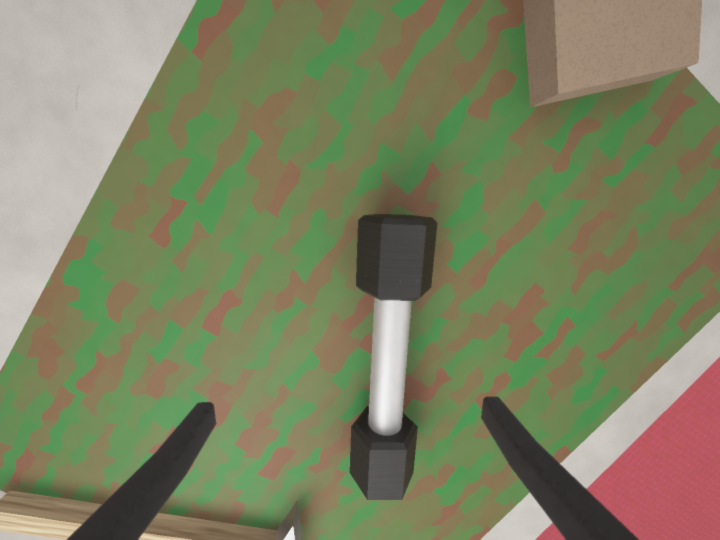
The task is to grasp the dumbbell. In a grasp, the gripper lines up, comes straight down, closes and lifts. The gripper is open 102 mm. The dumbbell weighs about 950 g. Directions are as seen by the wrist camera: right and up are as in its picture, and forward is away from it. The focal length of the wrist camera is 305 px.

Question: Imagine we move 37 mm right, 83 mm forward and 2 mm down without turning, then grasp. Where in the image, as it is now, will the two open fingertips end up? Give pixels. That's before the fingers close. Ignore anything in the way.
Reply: [333, 357] and [487, 355]

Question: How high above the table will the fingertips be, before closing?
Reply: 29 mm

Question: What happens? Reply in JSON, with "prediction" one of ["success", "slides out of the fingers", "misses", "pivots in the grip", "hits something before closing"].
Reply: {"prediction": "slides out of the fingers"}
